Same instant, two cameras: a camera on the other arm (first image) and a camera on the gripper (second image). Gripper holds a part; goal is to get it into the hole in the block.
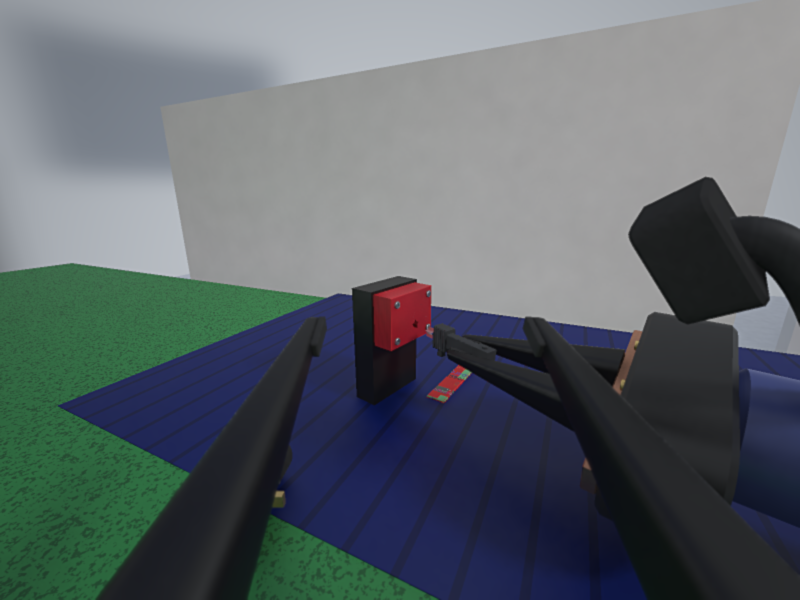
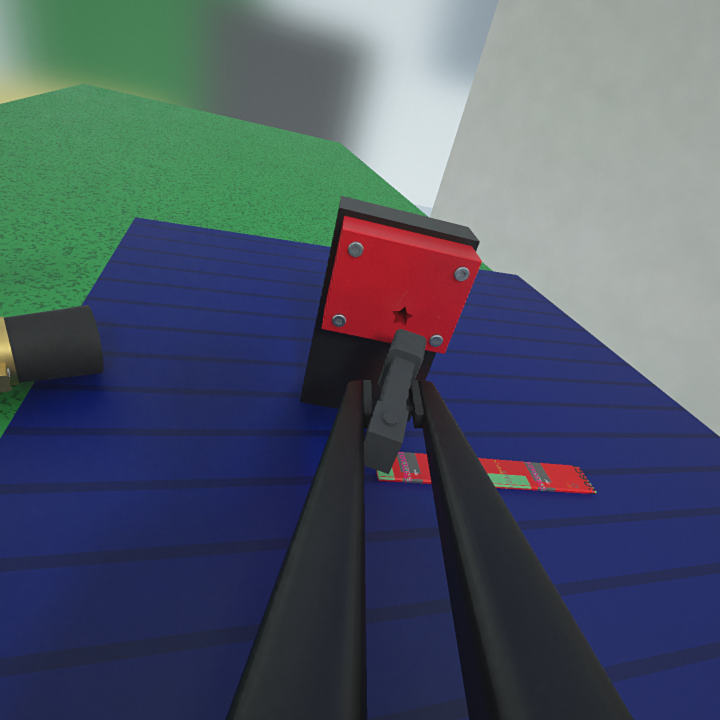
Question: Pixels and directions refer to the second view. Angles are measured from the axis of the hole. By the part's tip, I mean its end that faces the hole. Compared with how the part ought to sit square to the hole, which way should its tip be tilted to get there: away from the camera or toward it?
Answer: Toward it

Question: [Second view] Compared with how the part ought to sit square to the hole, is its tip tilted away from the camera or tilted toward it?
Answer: Away from the camera

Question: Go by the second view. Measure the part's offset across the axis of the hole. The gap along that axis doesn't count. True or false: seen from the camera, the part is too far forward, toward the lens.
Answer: False

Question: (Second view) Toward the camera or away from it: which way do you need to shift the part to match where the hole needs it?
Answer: Toward

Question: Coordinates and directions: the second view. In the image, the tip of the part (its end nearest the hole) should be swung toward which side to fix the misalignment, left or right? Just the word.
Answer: left
